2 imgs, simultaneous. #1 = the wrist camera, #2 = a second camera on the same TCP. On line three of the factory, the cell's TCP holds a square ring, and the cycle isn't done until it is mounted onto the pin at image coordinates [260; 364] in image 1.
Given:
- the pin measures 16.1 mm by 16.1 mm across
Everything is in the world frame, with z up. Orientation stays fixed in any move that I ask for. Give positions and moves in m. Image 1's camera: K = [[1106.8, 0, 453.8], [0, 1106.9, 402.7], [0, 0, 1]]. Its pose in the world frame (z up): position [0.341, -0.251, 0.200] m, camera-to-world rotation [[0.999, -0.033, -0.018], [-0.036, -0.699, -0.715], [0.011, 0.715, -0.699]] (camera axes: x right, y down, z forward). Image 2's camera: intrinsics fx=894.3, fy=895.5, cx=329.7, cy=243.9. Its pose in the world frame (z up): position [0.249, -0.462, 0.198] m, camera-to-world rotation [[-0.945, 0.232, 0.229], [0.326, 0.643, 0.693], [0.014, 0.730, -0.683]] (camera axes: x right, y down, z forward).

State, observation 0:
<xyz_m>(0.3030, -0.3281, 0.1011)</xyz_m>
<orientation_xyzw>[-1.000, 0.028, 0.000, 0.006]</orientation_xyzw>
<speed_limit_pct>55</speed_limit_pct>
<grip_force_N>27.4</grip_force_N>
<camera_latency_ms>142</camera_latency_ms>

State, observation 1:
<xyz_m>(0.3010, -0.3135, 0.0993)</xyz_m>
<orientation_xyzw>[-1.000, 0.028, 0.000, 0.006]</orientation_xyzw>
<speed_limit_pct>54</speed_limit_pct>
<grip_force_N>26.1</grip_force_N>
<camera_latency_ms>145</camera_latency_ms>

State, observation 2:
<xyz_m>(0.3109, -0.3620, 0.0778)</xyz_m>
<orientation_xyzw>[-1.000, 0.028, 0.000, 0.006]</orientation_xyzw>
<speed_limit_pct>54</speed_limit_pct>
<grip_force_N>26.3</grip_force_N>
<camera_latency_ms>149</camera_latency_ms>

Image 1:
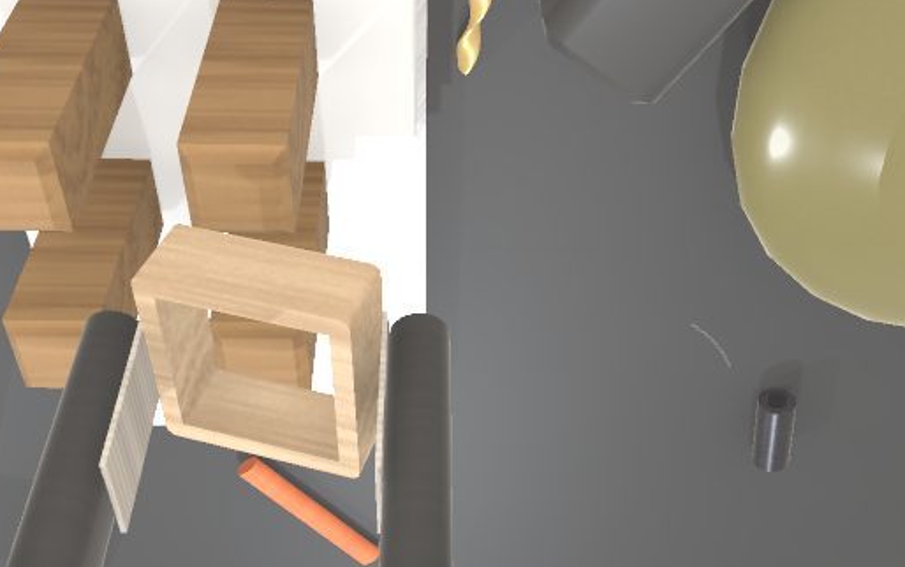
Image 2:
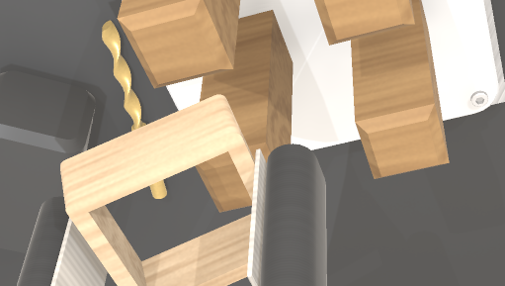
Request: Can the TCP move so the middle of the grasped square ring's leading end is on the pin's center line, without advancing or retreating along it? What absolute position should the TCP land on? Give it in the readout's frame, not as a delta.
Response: (0.3024, -0.3824, 0.0778)
